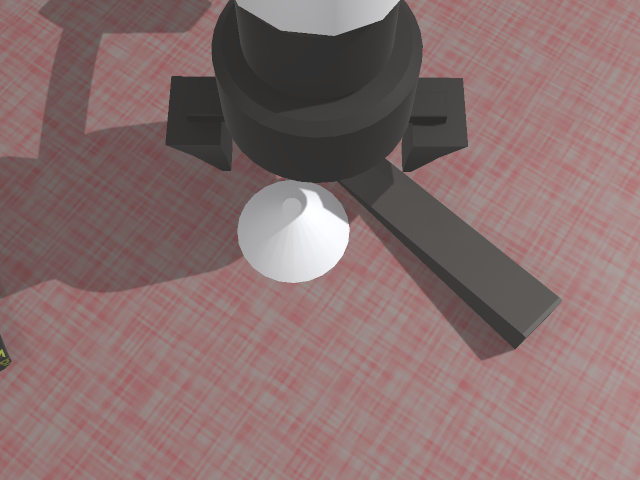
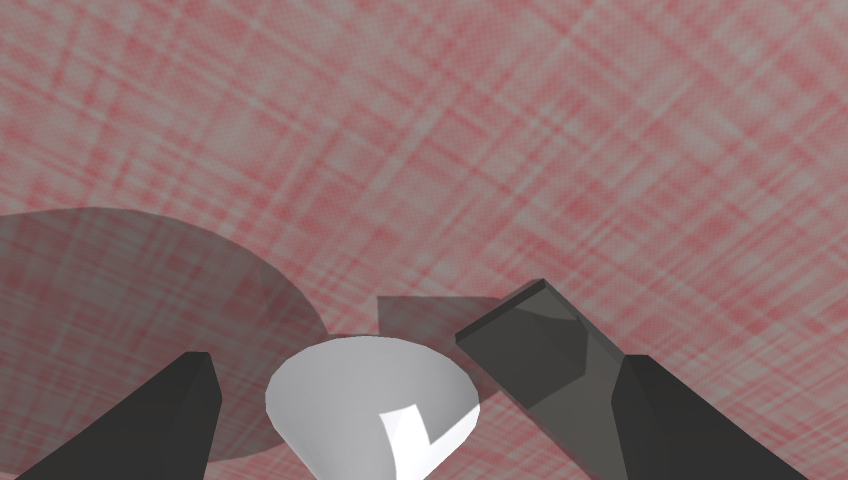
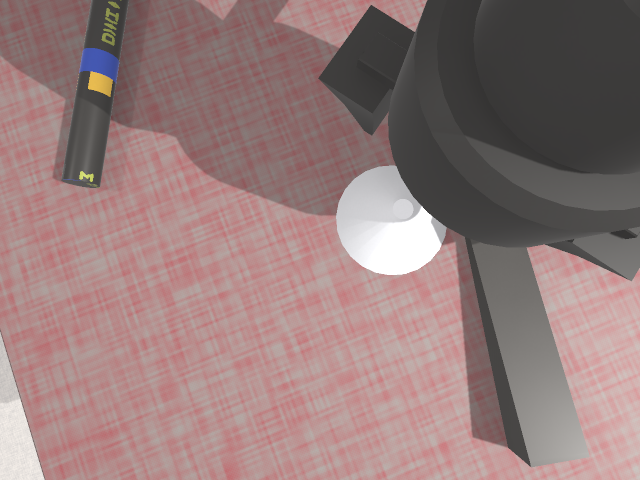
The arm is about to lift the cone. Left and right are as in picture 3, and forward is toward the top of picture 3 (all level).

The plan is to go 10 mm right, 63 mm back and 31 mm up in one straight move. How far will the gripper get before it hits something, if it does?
All the way
